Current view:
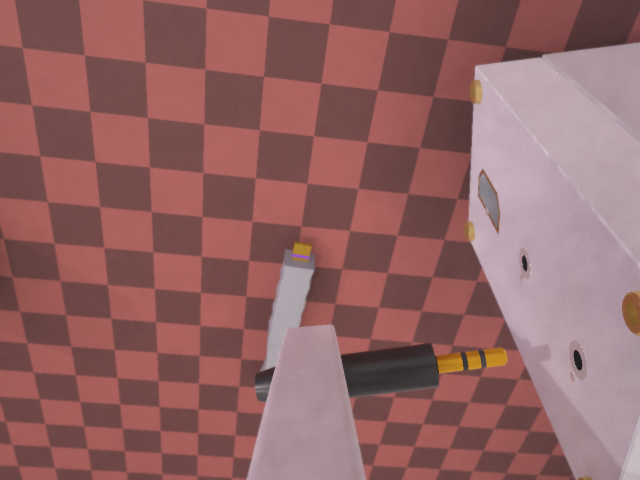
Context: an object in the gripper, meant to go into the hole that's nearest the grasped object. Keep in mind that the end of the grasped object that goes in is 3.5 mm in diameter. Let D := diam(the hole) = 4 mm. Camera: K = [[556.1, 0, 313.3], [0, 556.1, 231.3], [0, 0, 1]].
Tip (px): (505, 355)
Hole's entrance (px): (577, 360)
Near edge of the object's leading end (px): (506, 355)
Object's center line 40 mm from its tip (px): (305, 381)
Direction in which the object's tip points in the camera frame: [0.99, -0.14, -0.07]
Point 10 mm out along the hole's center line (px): (525, 365)
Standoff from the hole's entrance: 12.8 mm
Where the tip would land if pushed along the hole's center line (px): (571, 349)

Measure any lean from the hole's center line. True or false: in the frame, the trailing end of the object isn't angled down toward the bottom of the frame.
False

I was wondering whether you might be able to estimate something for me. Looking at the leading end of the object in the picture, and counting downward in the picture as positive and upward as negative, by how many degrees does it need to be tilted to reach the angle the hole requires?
+2°

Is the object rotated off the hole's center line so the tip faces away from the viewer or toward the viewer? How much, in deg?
Toward, 2 degrees

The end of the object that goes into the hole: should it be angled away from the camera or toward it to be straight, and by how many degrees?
Away from the camera, 2°

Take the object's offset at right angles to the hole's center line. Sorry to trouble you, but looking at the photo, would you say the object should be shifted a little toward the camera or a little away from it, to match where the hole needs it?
toward
